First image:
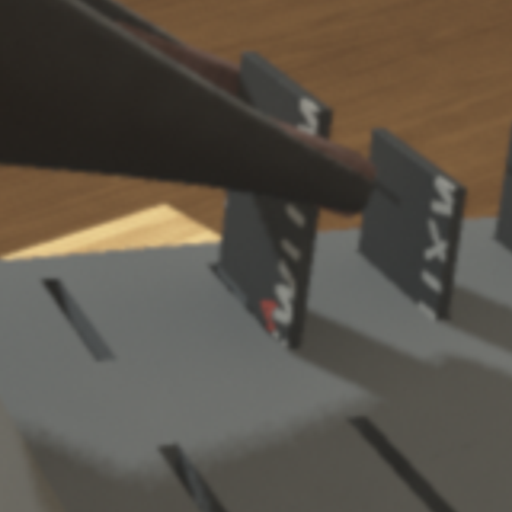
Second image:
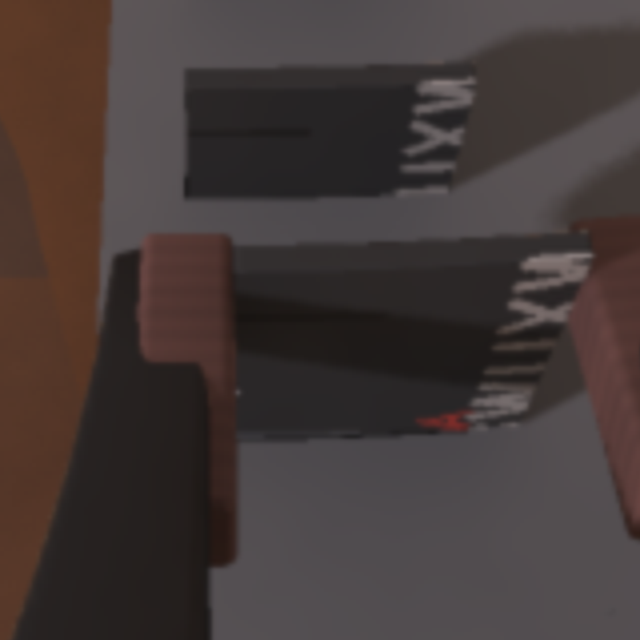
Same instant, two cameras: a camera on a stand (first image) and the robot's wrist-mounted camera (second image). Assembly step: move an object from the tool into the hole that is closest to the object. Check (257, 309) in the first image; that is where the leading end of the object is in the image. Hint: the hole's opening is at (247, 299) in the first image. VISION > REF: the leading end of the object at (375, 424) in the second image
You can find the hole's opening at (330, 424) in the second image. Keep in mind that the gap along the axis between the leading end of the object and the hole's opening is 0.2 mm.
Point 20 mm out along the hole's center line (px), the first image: (259, 160)
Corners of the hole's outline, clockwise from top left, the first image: (205, 264), (222, 262), (293, 338), (274, 340)
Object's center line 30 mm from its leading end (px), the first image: (283, 94)
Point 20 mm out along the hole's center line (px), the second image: (348, 337)
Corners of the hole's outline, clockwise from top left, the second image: (183, 413), (474, 403), (477, 430), (183, 441)
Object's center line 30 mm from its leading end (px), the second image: (412, 266)
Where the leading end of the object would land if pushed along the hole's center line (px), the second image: (374, 424)
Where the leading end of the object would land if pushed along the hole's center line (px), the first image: (257, 311)

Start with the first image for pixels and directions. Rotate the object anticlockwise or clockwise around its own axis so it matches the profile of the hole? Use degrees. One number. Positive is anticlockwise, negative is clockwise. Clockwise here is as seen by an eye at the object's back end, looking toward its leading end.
0

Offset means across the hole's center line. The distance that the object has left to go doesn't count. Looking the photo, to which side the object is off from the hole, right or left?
Right

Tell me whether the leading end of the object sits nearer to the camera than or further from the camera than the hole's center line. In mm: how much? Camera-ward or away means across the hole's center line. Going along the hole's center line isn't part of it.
Nearer, 3.4 mm

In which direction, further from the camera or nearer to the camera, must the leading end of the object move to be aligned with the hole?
Further
